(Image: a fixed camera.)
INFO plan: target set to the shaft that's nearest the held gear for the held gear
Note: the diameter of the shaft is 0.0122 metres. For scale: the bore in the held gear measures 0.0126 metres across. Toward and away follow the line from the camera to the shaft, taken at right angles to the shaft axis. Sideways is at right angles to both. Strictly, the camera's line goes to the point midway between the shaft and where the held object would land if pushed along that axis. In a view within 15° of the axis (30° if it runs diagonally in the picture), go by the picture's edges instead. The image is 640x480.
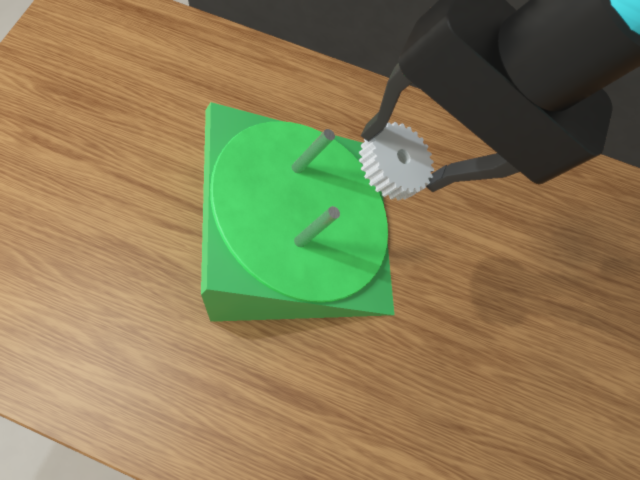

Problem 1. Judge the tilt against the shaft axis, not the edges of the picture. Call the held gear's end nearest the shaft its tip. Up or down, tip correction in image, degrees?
Down 4°
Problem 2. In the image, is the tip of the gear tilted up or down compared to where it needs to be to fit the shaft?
up
